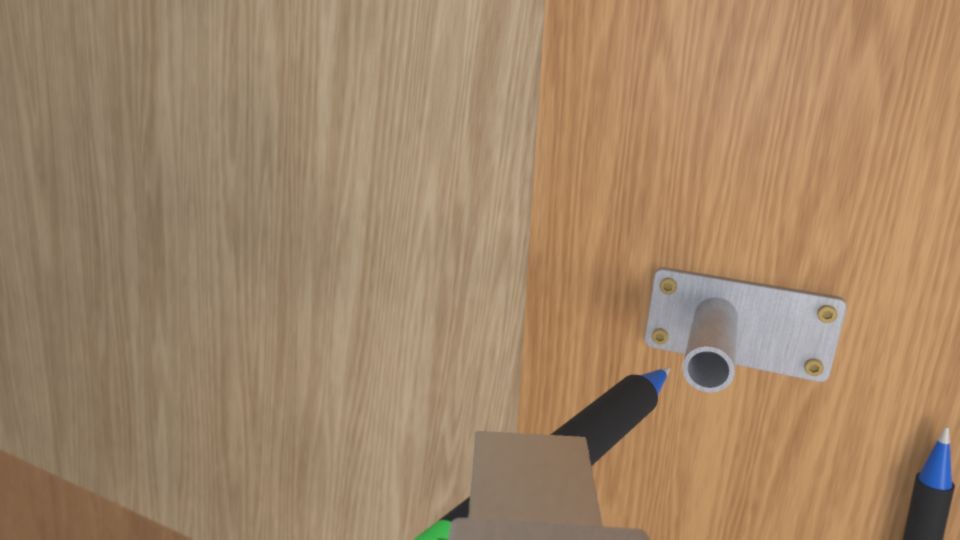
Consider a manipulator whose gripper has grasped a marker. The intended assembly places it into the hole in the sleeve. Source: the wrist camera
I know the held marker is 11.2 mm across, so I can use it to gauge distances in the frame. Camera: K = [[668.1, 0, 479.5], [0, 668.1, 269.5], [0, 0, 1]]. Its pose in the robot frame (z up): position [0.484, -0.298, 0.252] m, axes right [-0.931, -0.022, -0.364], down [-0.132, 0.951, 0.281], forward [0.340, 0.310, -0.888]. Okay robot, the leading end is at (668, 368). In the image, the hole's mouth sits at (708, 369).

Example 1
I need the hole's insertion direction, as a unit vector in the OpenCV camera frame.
[0.36, -0.28, 0.89]

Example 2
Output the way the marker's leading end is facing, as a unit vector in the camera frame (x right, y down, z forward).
[0.61, -0.22, 0.76]

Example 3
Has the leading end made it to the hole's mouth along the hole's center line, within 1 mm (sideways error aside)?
No

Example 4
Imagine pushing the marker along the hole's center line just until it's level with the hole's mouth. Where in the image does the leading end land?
(671, 359)

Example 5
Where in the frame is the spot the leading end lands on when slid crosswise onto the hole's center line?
(706, 379)

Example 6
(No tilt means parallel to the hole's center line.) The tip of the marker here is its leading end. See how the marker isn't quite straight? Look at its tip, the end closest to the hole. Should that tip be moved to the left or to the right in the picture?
Left

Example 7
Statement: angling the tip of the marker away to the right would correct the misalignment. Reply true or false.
false

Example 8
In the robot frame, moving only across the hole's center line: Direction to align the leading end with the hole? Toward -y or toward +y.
+y

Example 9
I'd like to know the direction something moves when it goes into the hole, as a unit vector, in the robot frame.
[0.00, 0.00, -1.00]

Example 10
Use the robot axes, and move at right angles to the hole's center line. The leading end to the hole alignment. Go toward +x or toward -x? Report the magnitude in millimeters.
-x, 11 mm

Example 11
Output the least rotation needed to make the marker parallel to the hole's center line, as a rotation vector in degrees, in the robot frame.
[-1, -16, 0]
